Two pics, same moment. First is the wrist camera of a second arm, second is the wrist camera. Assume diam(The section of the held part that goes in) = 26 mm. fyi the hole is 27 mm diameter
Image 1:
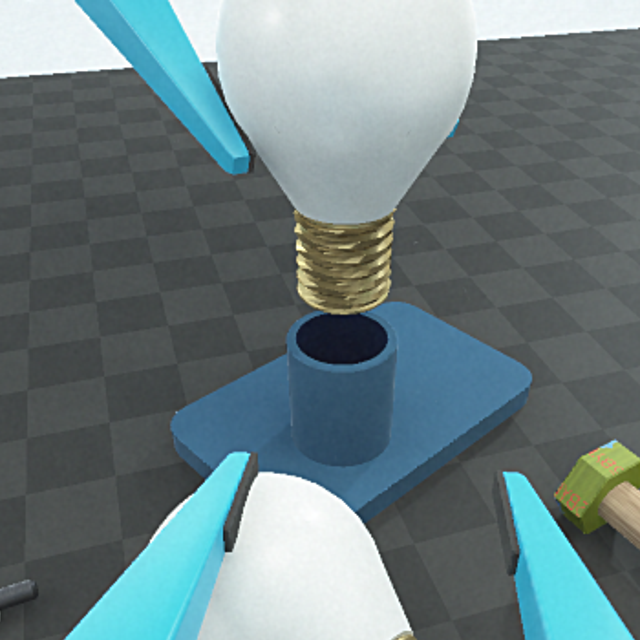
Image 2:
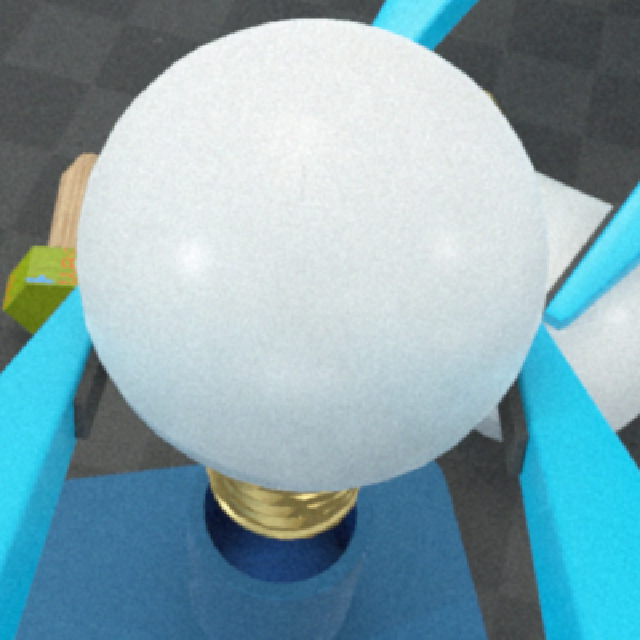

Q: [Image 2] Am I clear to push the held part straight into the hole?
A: Yes. It's lined up and straight, so slide it straight in.
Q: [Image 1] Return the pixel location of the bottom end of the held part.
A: (343, 291)
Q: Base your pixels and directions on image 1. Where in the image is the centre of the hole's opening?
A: (342, 337)
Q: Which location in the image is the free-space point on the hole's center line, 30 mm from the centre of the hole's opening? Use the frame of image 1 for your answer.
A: (342, 242)
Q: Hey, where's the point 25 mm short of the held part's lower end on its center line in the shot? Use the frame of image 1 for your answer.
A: (344, 204)
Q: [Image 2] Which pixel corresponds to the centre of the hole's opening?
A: (280, 508)
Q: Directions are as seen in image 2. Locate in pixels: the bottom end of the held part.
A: (284, 468)
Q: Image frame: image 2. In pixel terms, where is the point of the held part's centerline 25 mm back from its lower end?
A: (293, 393)
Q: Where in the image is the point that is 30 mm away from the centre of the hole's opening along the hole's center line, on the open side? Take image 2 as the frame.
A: (291, 428)
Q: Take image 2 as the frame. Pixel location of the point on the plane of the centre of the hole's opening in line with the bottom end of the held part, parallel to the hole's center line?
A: (279, 506)
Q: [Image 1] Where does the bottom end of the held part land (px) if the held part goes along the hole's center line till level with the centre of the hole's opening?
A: (343, 337)
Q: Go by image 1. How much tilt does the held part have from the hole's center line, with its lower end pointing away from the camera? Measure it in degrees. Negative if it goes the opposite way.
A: 0
